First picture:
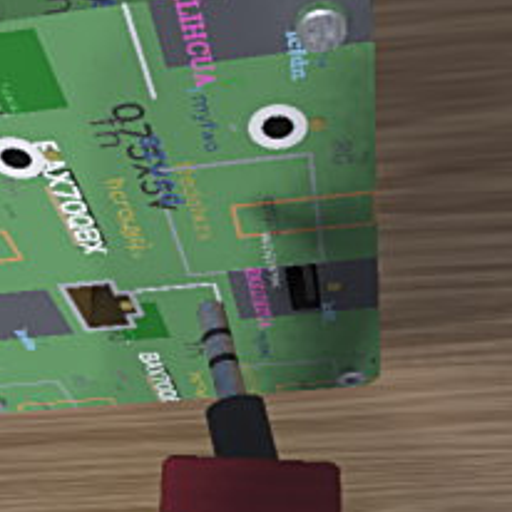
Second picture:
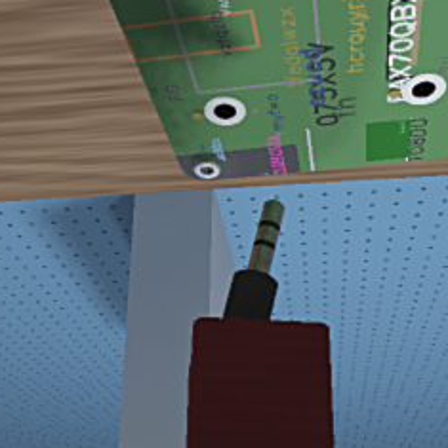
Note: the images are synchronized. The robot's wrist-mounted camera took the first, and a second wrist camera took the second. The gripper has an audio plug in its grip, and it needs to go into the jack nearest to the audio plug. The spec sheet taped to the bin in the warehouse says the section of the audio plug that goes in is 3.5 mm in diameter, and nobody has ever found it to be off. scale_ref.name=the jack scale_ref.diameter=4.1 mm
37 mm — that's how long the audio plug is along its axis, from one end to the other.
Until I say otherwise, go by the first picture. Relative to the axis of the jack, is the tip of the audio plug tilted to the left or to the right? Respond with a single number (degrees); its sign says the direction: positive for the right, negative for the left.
-13
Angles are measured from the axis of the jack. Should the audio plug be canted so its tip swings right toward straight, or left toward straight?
Right
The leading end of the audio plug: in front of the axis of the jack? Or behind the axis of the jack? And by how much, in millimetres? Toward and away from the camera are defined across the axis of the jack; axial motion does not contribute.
5.0 mm behind
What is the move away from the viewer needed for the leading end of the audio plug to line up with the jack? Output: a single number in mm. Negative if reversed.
-5.0
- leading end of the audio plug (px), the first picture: (209, 305)
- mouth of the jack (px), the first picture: (277, 127)
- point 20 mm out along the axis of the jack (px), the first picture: (280, 264)
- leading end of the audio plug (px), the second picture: (275, 204)
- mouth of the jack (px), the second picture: (225, 111)
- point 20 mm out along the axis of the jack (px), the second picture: (223, 209)
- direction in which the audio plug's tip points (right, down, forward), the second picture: [0.22, -0.92, 0.34]
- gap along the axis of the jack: 22.1 mm
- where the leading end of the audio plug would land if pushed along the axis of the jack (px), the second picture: (273, 90)
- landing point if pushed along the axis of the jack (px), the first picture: (211, 156)
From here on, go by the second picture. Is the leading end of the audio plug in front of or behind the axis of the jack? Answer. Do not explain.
in front
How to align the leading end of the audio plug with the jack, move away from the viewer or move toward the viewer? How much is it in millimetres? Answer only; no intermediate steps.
5.1 mm away
